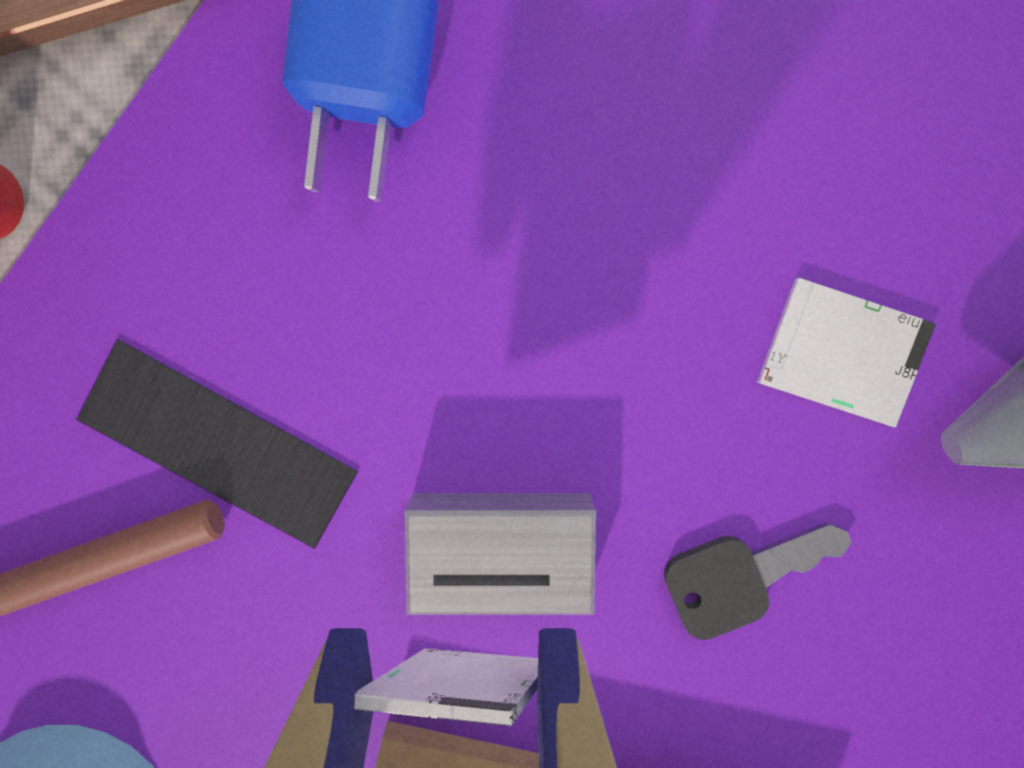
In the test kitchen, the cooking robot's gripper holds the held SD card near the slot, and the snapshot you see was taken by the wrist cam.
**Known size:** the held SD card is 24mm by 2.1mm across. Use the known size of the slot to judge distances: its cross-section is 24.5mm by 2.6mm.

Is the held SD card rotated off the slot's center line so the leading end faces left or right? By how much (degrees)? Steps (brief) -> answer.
Leading end at [486, 659]
30 mm back along its center line: [433, 705]
If it were straight, that would be at [479, 762]
The difference has a component of 49.8 px left
At about 6.89 px/mm, that's 49.8 / 6.89 = 7.2 mm
Its tail end leans asin(7.2 / 30) = 14° that way, so its leading end points right
Final answer: right, 14°

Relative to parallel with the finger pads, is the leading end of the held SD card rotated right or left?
right

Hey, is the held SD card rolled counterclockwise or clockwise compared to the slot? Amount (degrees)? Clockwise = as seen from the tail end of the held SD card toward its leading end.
0°

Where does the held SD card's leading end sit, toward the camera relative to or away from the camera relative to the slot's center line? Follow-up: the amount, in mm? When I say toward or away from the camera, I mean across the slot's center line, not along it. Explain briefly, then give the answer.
Leading end at [486, 659], slot at [491, 580]
Gap along the axis ≈ 20.0 mm
Pushed straight in, it lands at [489, 612]
Its miss has a component of 32.1 px away from the camera
Scale that way ≈ 4.55 px/mm
Offset = 32.1 / 4.55 = 7.1 mm
Final answer: away, 7.1 mm

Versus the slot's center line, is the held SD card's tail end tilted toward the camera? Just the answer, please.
yes

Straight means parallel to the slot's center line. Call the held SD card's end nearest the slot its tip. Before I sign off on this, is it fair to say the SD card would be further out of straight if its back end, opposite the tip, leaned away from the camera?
No

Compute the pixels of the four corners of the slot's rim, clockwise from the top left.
[432, 574], [549, 574], [549, 586], [433, 586]

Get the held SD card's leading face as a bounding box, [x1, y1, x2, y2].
[424, 648, 550, 671]

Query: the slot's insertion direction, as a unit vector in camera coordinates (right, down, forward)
[0.00, -0.12, 0.99]

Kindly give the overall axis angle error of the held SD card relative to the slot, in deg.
20°
